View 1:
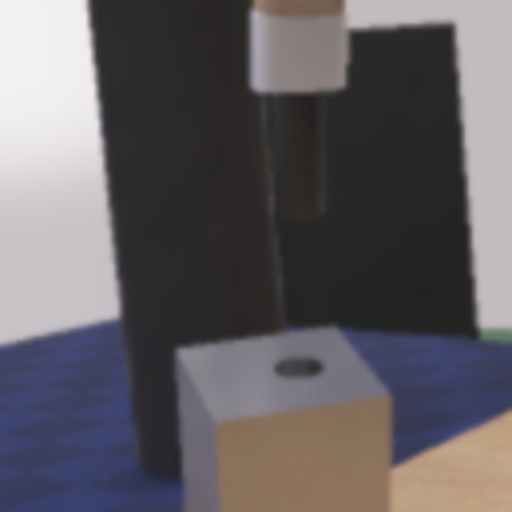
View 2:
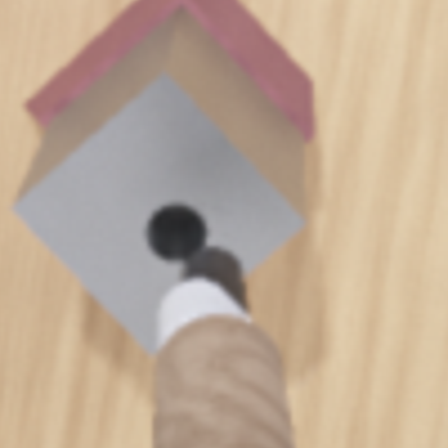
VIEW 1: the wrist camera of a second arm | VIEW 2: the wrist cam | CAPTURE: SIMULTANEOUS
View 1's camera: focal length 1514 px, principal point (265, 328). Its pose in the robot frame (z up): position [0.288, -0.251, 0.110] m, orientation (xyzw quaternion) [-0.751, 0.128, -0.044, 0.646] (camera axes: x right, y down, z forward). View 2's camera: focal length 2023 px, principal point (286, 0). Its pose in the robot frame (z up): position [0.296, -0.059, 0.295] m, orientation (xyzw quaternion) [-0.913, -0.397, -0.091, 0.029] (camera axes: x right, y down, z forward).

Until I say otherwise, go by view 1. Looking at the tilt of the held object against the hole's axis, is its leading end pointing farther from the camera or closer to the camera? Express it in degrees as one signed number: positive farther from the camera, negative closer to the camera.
-2.7
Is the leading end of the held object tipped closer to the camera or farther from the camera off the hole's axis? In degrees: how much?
2.7 degrees closer
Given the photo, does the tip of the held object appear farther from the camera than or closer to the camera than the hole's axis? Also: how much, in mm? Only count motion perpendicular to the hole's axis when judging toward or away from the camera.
5 mm farther
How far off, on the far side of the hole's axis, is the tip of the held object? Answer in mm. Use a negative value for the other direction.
5
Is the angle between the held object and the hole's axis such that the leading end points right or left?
left
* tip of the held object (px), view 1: (298, 213)
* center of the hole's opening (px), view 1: (298, 367)
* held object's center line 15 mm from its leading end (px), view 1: (298, 101)
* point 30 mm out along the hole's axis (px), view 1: (293, 151)
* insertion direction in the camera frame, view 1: [0.03, 0.92, 0.40]
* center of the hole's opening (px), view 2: (176, 233)
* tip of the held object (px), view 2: (212, 276)
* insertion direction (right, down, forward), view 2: [0.00, -0.19, 0.98]
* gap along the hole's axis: 20 mm
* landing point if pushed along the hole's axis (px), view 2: (218, 218)
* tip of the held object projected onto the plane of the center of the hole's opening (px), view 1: (301, 352)
